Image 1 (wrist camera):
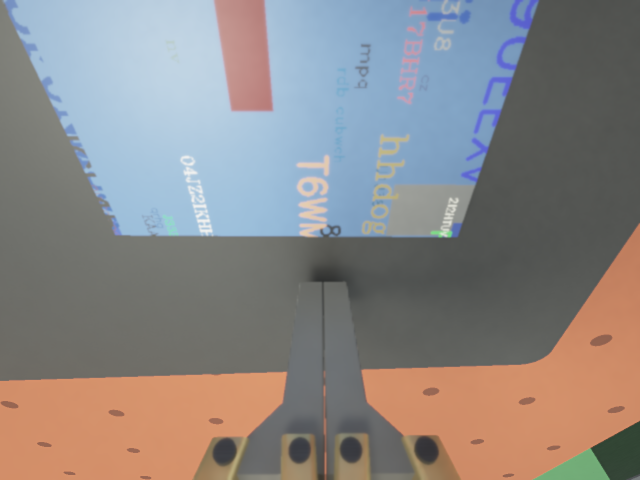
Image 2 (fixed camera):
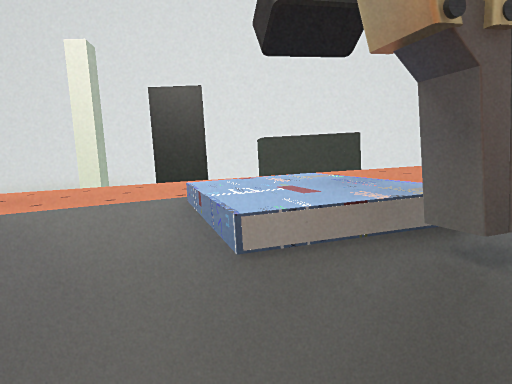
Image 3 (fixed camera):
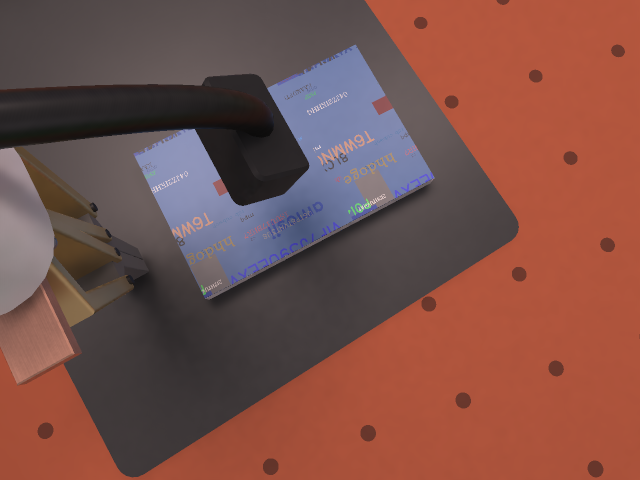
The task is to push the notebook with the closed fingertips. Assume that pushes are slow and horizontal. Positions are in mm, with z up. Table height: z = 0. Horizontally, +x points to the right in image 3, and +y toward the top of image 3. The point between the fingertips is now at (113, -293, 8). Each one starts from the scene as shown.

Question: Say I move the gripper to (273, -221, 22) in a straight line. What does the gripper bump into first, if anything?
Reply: The notebook

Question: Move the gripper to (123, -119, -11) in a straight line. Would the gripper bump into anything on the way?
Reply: Yes

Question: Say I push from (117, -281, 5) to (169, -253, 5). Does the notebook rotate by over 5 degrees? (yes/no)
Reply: no

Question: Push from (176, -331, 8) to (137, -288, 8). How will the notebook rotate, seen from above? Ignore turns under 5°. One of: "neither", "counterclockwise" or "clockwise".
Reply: clockwise

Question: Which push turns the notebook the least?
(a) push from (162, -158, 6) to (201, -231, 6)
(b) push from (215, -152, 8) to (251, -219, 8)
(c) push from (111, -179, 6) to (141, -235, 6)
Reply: (a)
